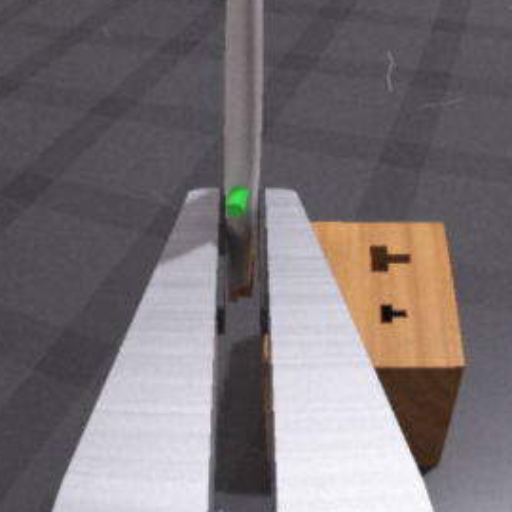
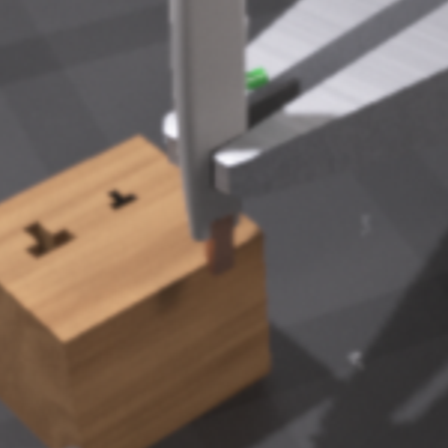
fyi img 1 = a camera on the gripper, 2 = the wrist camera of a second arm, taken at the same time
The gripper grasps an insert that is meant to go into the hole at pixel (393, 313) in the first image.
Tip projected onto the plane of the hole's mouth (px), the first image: x=242, y=307

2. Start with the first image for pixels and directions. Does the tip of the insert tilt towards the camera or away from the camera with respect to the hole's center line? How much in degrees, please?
5.6 deg away

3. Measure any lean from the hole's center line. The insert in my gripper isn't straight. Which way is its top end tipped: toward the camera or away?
Toward the camera.

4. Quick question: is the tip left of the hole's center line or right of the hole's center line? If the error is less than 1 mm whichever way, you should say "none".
Left
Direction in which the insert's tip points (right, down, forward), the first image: [-0.01, 0.83, 0.56]
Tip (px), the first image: x=241, y=294

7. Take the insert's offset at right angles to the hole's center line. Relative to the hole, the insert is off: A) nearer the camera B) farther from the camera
B

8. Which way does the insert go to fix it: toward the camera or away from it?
Toward the camera, 1.4 mm.
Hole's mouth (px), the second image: x=118, y=197
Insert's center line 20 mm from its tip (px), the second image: x=212, y=155
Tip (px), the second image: x=216, y=266
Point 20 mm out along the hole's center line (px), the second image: x=107, y=99

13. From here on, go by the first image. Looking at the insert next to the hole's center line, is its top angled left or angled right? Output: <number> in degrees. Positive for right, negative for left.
4.1

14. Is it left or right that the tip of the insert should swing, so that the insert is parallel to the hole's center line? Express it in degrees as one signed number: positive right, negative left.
4.1
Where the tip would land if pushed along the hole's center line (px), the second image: x=217, y=282
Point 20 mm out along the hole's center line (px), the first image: x=402, y=227
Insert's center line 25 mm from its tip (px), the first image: x=242, y=190

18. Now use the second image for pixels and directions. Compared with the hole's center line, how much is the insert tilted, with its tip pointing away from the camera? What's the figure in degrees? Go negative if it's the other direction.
-6.6

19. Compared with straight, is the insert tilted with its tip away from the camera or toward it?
It's tilted with its tip toward the camera.
